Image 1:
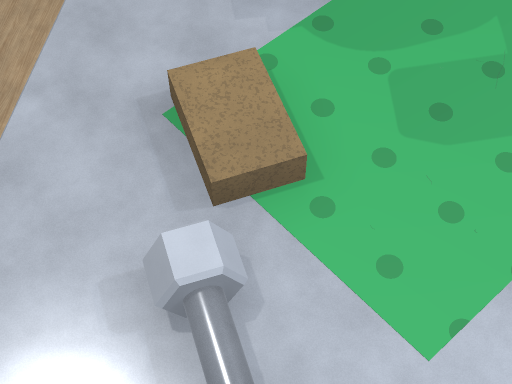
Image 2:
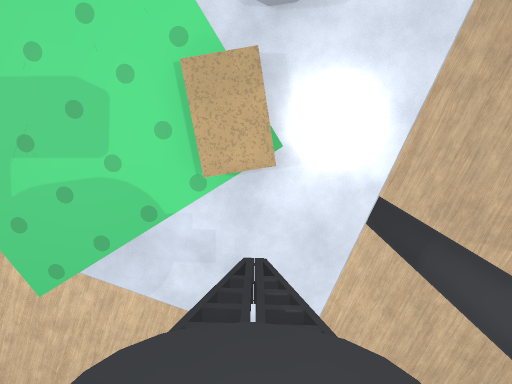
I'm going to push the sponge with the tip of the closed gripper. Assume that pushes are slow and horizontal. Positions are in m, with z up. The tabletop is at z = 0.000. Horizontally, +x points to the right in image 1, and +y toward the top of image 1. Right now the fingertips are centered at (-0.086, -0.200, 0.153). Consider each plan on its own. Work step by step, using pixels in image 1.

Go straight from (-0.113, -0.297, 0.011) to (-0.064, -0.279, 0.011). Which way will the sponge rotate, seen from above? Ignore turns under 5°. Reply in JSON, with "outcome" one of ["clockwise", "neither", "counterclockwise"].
Center of mass: (235, 123)
Path: (138, 156) to (215, 134)
Looking along the push, its line passes 0.002 m right of the center of mass.
That leaves almost no lever to turn it.
Answer: {"outcome": "neither"}

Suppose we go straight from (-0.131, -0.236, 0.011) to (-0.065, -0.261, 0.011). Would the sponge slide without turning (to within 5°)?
Center of mass: (235, 123)
Path: (119, 85) to (214, 113)
Looking along the push, its line passes 0.005 m left of the center of mass.
Pushing on the left turns it clockwise.
Answer: No

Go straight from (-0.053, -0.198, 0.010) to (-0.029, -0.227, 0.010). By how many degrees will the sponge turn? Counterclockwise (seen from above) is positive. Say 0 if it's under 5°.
Center of mass: (235, 123)
Path: (233, 45) to (265, 76)
Looking along the push, its line passes 0.045 m left of the center of mass.
Pushing on the left turns it clockwise.
Answer: -14

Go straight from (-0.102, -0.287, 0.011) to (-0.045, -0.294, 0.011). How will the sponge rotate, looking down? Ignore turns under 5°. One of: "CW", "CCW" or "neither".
Center of mass: (235, 123)
Path: (156, 143) to (242, 152)
Looking along the push, its line passes 0.021 m right of the center of mass.
Pushing on the right turns it counterclockwise.
Answer: CCW

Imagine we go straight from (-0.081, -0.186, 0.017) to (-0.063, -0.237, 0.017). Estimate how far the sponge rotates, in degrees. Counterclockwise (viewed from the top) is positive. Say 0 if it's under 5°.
Center of mass: (235, 123)
Path: (194, 27) to (217, 80)
The line of the push goes through the center of mass.
That leaves almost no lever to turn it.
Answer: 0
